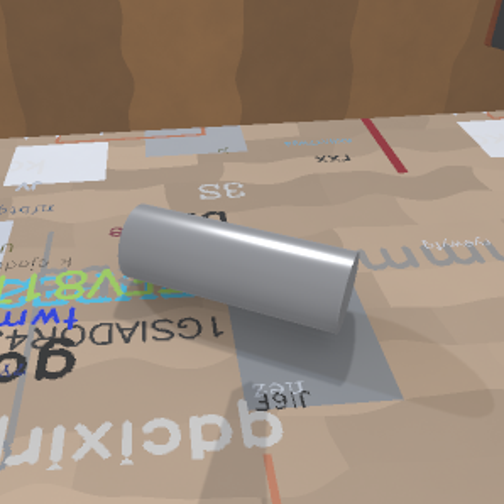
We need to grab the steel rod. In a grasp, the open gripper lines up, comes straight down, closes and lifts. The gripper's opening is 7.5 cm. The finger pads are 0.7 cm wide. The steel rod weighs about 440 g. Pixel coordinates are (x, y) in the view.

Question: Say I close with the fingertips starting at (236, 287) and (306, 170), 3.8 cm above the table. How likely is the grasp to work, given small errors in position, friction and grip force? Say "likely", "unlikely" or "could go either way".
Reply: unlikely
